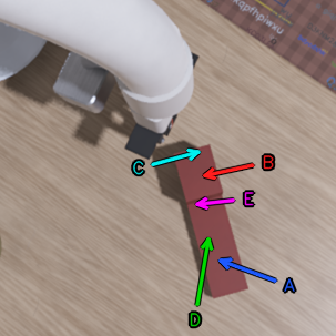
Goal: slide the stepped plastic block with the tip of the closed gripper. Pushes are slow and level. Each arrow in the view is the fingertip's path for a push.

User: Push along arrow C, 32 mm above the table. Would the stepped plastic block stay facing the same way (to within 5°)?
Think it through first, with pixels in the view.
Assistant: The push goes from [152, 164] to [198, 152].
In the view, it goes mostly right.
The center of mass is at [206, 204].
The push's line passes above the center of mass.
Pushing right, above the center of mass, turns it clockwise.
Answer: No.
